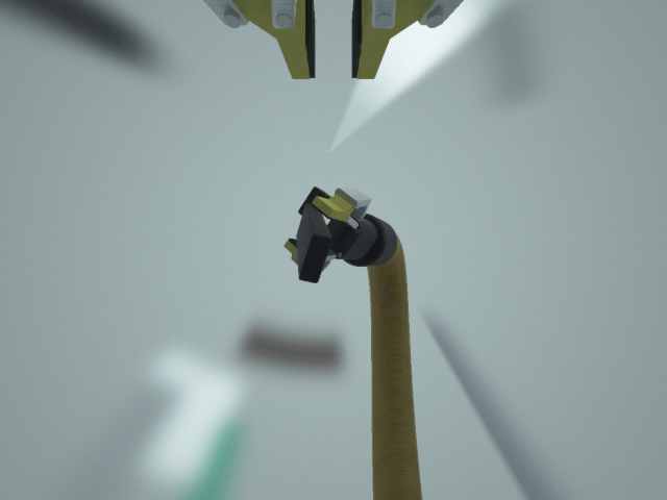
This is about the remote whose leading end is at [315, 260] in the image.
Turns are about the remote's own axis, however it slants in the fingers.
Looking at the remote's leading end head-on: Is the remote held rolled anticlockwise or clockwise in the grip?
Anticlockwise
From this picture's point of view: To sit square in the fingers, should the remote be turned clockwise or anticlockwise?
Clockwise
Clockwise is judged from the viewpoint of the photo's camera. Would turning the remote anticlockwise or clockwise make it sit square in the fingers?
Clockwise
